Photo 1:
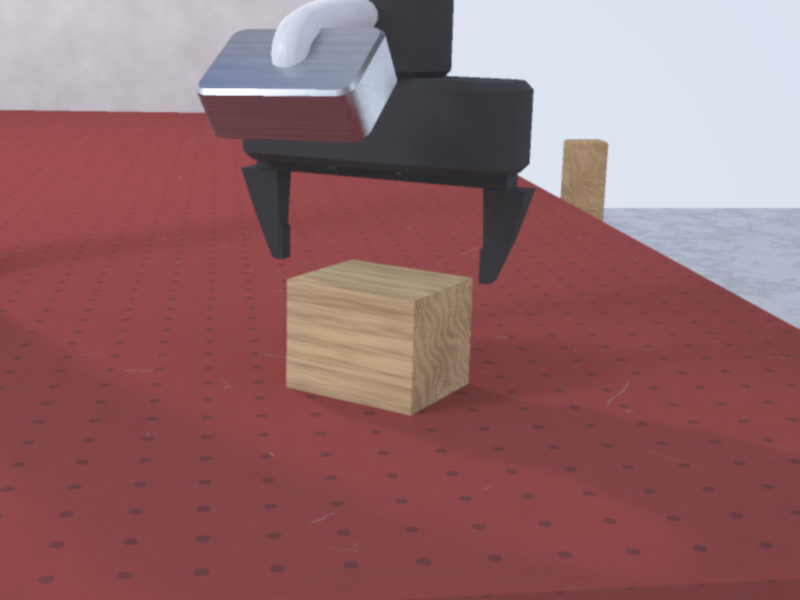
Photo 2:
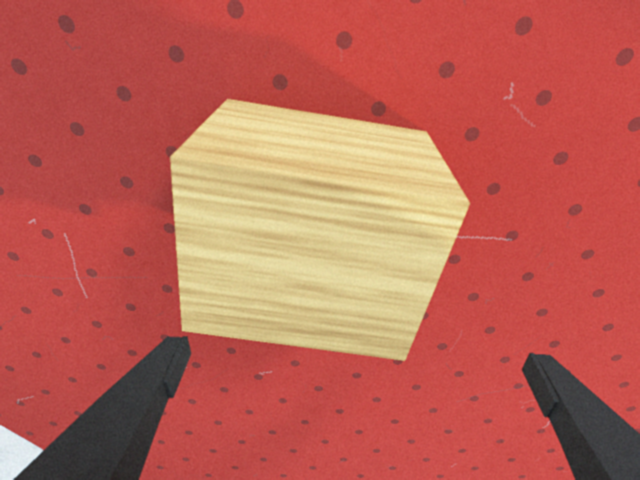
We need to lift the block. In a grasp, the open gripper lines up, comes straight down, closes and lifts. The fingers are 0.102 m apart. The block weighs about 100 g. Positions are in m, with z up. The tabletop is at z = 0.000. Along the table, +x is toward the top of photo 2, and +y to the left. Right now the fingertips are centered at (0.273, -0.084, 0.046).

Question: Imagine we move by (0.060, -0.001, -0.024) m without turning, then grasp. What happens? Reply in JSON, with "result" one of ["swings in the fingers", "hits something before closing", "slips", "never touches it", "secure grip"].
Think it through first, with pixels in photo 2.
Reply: Open fingertips: (181, 125) and (558, 138)
Their height above the table: 0.022 m
Way in: clear.
The fingers overlap it by 0.028 m from their tips.
They meet a corner or a slope.
That's too steep for friction to hold.
Answer: {"result": "slips"}
